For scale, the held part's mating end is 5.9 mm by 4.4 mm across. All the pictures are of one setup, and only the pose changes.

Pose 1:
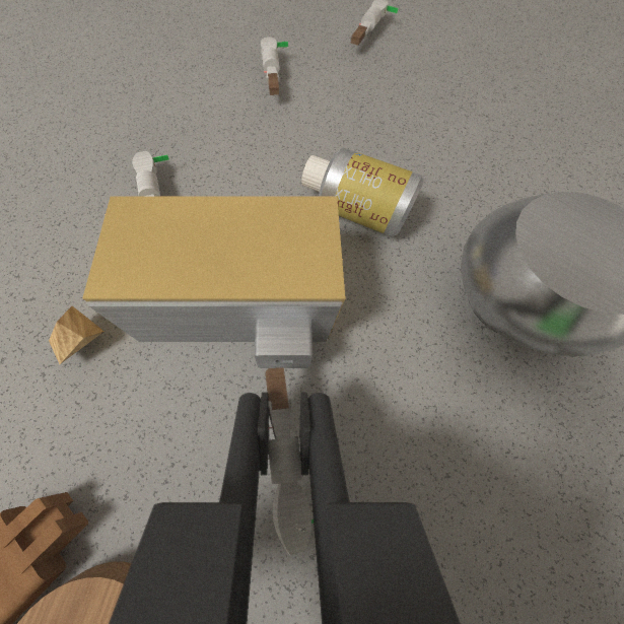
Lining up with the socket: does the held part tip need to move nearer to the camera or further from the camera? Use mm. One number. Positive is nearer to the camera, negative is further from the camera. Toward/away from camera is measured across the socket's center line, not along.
-4.9
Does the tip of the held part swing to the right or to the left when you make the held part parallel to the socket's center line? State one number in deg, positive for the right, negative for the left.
7
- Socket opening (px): (283, 362)

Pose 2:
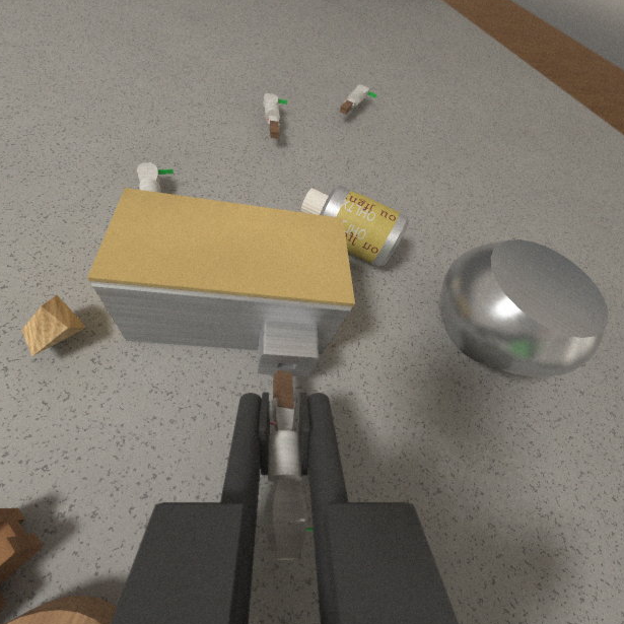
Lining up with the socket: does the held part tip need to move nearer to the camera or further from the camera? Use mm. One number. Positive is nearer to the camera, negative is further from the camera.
0.9
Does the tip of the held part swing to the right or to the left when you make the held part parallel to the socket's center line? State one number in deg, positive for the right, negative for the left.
1
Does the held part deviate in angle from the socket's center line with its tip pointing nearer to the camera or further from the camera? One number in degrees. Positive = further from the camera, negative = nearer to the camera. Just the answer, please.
10
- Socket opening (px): (286, 366)

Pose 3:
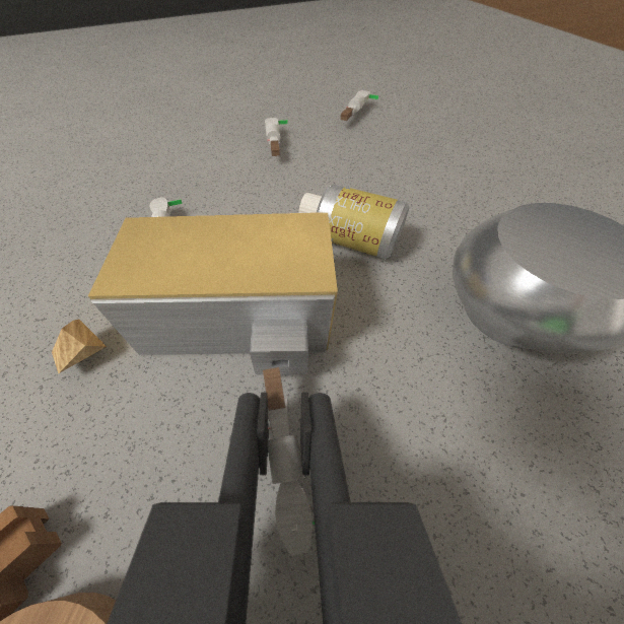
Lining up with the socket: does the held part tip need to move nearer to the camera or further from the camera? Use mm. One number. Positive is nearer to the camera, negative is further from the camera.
-2.0
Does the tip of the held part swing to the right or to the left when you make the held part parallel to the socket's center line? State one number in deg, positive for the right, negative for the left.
10
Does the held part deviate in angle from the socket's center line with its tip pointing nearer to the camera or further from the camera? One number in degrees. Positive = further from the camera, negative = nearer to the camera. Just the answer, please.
-10
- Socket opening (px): (279, 363)

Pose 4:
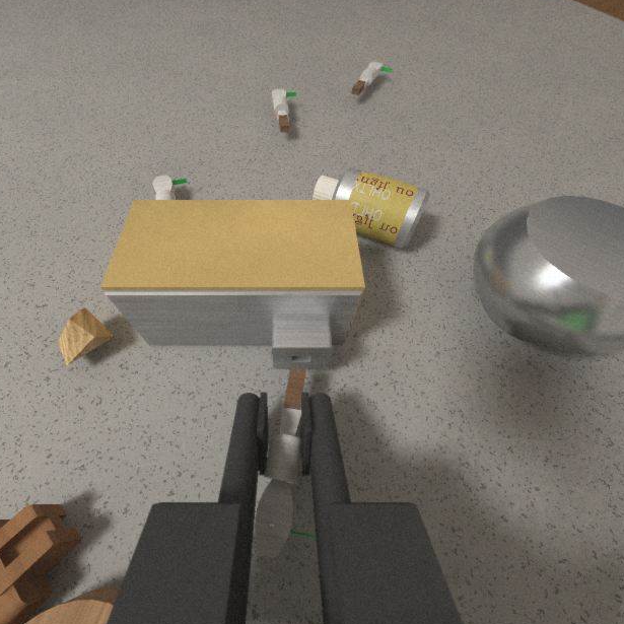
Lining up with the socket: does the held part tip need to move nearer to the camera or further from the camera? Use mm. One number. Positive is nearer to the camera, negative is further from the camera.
2.7
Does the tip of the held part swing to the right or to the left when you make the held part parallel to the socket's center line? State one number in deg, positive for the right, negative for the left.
-10
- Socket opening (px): (301, 359)

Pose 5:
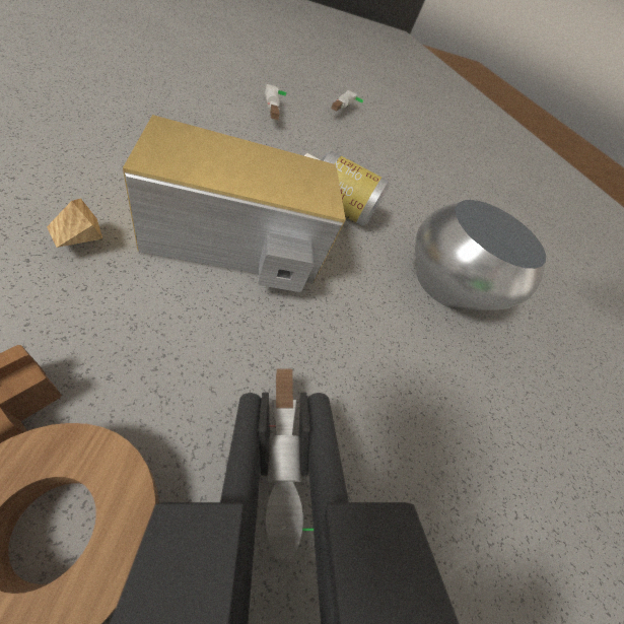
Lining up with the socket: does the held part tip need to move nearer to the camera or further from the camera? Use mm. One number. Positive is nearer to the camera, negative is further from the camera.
4.6
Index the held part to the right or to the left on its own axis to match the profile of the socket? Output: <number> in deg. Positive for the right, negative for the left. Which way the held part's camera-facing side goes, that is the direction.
15
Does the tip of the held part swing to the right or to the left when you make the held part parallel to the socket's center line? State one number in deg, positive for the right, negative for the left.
0
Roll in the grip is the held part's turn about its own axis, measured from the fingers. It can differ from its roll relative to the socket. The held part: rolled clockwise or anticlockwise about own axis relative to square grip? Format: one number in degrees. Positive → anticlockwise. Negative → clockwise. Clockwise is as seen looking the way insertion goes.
0
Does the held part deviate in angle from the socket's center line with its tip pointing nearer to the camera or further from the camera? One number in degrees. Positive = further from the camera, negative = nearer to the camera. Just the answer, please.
-4
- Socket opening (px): (284, 274)

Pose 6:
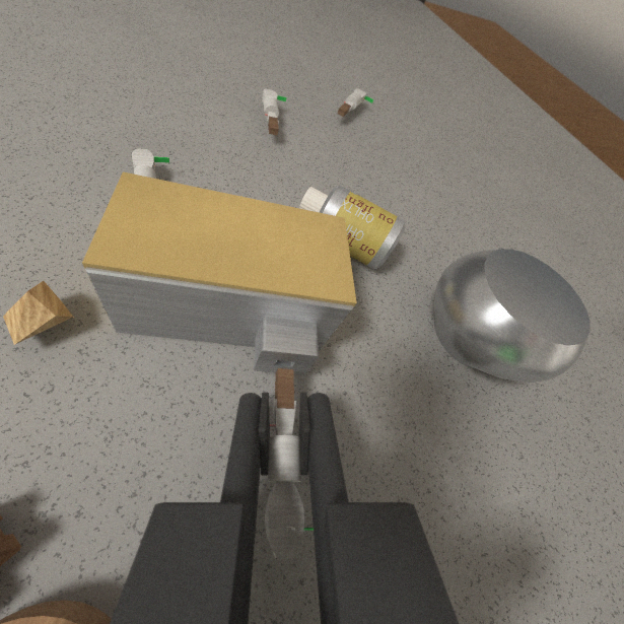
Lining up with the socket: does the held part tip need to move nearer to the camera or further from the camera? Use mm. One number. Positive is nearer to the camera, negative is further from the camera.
0.1
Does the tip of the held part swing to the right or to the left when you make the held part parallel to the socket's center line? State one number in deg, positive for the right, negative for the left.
0
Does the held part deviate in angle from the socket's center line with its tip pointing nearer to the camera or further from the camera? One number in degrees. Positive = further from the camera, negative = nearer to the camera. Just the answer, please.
0
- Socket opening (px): (284, 363)

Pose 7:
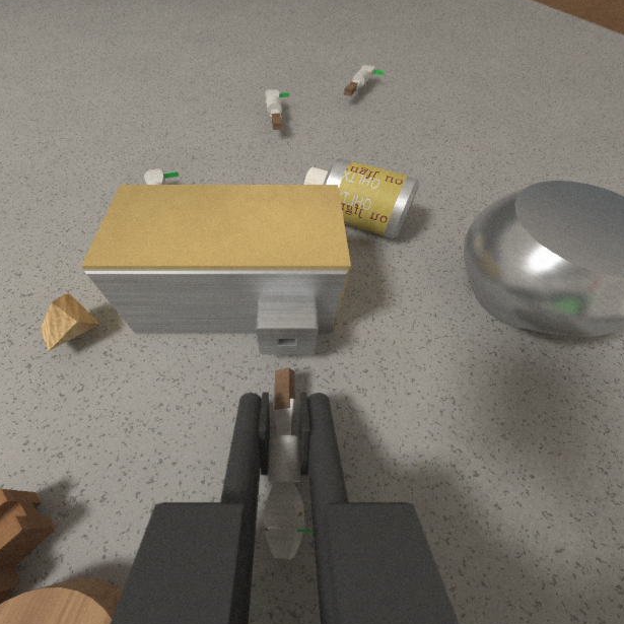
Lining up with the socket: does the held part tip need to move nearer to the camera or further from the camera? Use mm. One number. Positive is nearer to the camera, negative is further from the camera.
8.4
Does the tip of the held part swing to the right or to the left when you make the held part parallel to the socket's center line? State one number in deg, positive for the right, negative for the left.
0
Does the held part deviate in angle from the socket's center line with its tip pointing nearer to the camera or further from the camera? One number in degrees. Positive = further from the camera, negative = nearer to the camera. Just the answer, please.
-3
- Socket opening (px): (287, 342)

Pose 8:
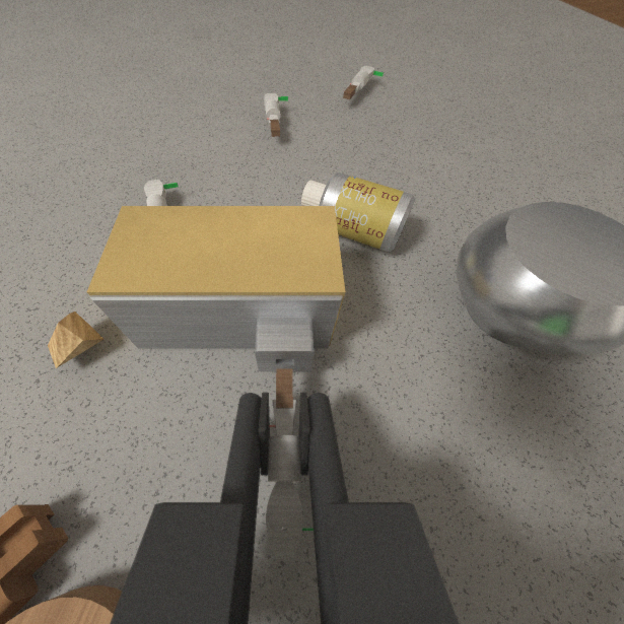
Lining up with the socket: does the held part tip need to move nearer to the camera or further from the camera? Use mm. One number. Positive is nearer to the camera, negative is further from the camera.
0.0
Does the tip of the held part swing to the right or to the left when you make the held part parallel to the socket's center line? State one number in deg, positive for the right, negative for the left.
0
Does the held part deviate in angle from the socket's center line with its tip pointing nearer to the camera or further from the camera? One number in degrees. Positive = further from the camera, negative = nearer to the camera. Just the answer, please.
0
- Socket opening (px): (284, 362)
